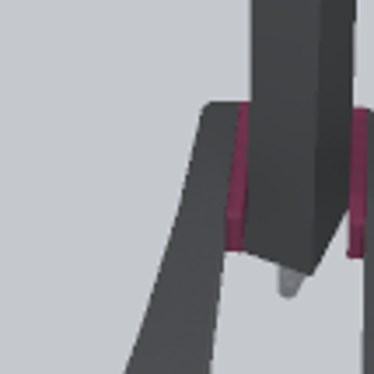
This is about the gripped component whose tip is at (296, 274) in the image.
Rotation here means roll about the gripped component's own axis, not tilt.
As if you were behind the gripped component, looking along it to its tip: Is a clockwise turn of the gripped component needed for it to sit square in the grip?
No
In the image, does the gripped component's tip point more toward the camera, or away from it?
Away
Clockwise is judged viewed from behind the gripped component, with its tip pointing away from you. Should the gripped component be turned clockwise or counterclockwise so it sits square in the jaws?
Counterclockwise
